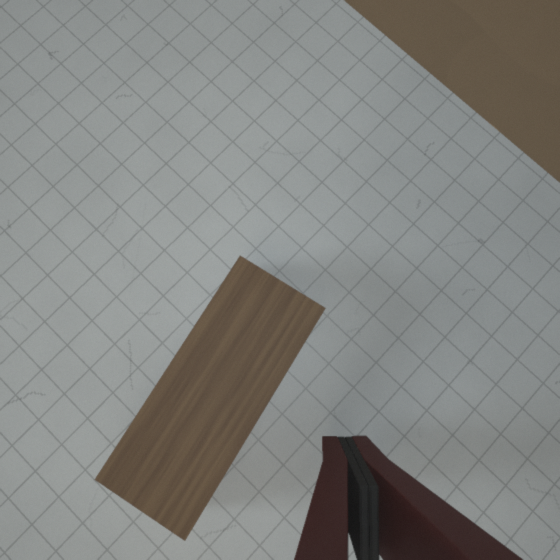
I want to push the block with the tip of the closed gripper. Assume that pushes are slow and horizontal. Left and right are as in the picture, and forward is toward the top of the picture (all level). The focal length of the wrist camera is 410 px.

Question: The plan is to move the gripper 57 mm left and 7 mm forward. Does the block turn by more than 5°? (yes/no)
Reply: yes

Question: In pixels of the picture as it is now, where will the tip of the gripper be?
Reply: (173, 445)

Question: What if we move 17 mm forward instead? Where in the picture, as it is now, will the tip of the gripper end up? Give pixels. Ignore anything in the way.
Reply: (343, 415)

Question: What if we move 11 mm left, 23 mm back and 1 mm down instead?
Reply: (311, 542)

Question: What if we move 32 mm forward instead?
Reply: (342, 368)
